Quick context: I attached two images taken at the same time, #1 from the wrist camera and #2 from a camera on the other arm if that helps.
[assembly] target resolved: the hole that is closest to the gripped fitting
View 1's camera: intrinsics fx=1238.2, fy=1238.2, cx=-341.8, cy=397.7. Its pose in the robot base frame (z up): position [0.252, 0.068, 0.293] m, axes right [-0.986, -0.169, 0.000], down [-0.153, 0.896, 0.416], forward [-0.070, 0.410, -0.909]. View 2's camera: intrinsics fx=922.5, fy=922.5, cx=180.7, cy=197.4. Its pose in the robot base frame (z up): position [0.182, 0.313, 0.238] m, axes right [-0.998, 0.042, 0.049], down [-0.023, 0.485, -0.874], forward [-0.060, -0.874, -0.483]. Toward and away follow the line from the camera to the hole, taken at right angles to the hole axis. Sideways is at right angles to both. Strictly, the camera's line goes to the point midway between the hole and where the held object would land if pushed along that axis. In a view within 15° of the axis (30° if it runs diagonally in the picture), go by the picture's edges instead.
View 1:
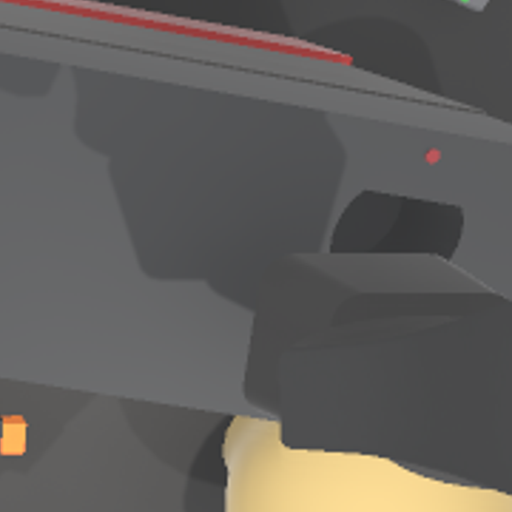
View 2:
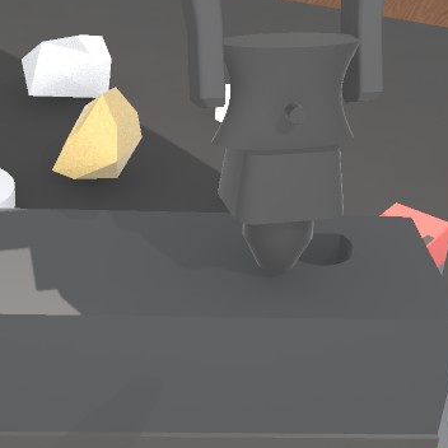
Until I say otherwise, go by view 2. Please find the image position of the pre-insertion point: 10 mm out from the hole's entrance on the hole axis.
(321, 212)

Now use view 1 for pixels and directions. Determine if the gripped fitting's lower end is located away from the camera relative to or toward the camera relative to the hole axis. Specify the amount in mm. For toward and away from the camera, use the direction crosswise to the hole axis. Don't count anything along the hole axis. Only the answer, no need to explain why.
toward, 7.7 mm

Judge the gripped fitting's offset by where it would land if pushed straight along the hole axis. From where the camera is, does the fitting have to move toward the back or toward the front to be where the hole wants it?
back

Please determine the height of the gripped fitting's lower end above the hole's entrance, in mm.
2.4 mm

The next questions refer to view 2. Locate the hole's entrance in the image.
(316, 245)

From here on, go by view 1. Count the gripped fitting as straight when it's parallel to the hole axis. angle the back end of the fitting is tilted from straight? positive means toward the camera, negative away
+4°

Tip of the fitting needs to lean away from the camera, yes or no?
No

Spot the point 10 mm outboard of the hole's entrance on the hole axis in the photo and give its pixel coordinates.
(433, 257)

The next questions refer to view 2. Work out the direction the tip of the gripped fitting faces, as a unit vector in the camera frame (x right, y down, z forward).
[-0.02, 0.92, 0.39]

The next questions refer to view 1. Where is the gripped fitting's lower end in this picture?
(291, 306)

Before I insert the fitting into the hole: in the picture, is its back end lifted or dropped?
Lifted

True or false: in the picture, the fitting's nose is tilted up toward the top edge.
False

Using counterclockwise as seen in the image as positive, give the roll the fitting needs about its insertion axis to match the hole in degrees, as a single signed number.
-10

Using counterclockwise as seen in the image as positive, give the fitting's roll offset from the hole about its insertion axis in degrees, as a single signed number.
10

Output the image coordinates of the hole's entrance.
(396, 236)

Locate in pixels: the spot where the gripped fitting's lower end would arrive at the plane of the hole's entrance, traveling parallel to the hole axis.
(284, 301)

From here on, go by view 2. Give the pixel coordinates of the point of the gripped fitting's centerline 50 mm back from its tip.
(287, 71)

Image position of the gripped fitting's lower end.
(275, 263)

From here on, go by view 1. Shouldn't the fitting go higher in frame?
Yes

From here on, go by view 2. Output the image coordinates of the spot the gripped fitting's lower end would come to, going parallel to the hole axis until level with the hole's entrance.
(274, 270)

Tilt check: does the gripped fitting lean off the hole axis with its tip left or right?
right

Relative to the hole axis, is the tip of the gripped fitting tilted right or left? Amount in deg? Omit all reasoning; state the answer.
right, 3°

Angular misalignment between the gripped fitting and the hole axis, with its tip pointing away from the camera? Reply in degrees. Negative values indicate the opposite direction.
-6

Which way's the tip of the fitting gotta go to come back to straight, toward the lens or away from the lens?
Away
